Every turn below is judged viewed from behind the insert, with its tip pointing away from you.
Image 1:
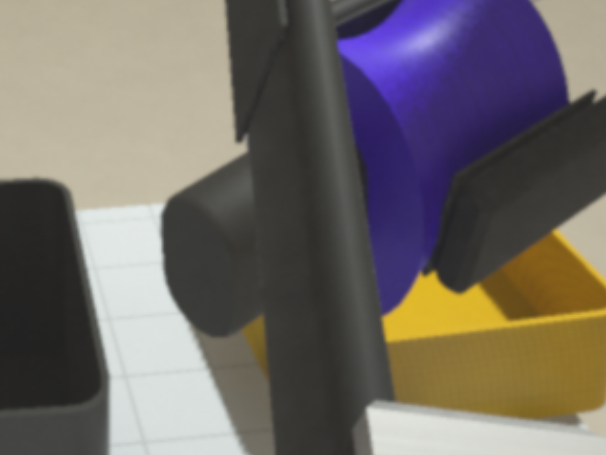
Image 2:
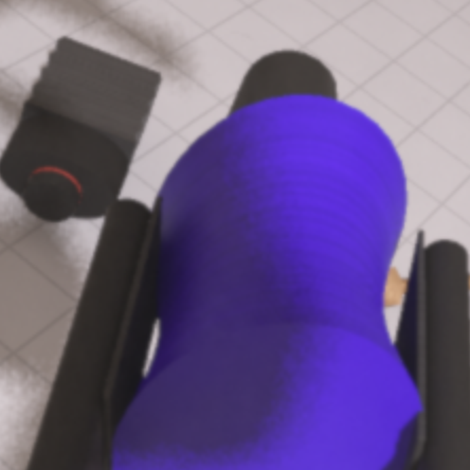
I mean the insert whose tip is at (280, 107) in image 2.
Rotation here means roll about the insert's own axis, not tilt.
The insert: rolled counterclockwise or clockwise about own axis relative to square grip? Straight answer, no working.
clockwise

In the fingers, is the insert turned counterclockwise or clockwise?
clockwise

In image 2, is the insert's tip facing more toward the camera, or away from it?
away
